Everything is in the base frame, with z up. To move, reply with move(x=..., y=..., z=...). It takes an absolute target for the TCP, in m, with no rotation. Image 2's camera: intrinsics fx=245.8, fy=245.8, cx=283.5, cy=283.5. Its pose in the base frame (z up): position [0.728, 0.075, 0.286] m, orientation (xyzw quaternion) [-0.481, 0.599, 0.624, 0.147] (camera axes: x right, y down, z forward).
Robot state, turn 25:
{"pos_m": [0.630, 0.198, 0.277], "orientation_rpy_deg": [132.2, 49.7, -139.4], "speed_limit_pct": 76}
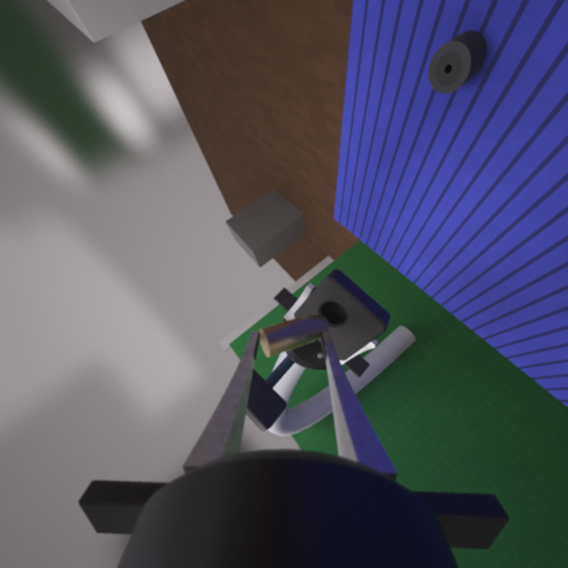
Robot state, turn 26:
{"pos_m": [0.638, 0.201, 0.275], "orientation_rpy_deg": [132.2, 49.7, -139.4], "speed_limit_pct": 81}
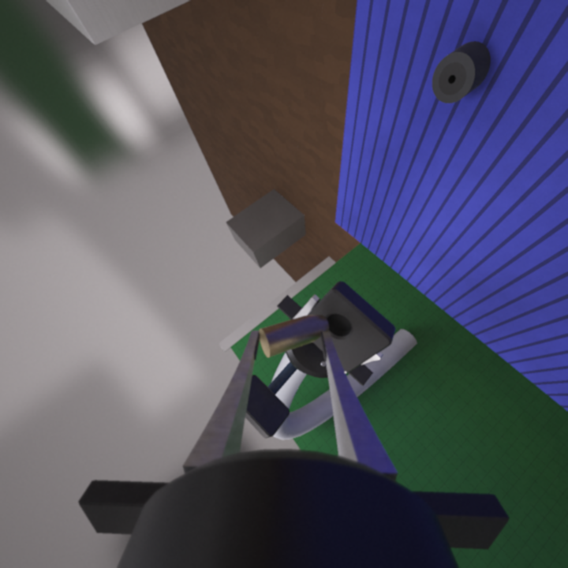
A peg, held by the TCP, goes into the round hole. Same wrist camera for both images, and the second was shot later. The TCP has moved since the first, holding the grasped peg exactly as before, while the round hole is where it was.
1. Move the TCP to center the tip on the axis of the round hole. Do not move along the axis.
move(x=0.632, y=0.196, z=0.273)
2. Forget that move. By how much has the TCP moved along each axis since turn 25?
[0.008, 0.003, -0.002]
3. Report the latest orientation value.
[132.2, 49.7, -139.4]
